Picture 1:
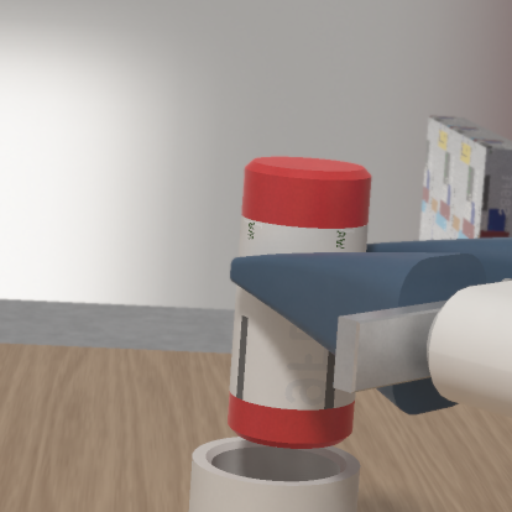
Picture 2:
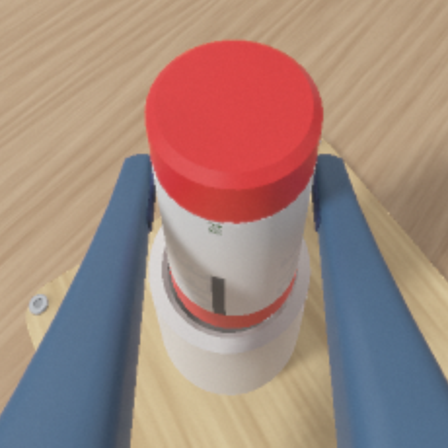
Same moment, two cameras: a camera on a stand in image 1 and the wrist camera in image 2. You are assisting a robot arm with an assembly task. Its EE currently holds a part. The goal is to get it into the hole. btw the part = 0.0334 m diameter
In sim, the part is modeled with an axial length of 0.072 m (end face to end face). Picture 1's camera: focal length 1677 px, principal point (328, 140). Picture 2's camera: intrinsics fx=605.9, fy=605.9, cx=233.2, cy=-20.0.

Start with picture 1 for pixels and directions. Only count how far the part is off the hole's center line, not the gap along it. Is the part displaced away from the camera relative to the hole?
No
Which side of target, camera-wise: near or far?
Near.
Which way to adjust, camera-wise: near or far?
Far.
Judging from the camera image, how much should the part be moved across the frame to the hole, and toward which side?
3 mm toward the left
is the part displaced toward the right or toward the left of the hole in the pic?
toward the right
